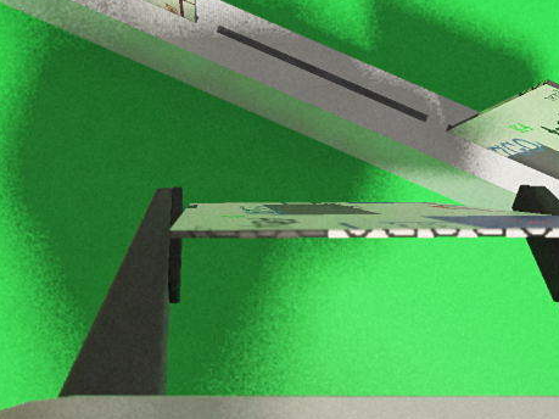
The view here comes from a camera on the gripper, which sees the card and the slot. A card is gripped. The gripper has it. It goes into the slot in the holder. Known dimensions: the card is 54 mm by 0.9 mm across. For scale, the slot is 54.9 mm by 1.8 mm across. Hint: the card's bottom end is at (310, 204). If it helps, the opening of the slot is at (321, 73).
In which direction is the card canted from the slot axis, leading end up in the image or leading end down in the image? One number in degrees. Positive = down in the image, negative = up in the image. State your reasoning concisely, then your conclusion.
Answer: Leading end at (310, 204)
50 mm back along its center line: (353, 216)
If it were straight, that would be at (354, 187)
The difference has a component of 28.5 px down in the image
At about 6.34 px/mm, that's 28.5 / 6.34 = 4.5 mm
Its top leans asin(4.5 / 50) = 5° that way, so its leading end points up in the image
Answer: -5
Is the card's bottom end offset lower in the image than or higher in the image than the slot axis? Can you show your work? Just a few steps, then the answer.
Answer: Leading end at (310, 204), slot at (321, 73)
Gap along the axis ≈ 10.3 mm
Pushed straight in, it lands at (304, 206)
Its miss has a component of 133.5 px down in the image
Scale that way ≈ 4.14 px/mm
Offset = 133.5 / 4.14 = 32.2 mm
Answer: lower
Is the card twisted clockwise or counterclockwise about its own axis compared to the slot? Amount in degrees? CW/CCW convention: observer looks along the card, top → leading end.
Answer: 24° counterclockwise
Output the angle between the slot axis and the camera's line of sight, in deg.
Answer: 16
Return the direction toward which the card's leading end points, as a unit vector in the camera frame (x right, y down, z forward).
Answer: [0.02, -0.03, 1.00]
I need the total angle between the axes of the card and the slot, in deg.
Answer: 5
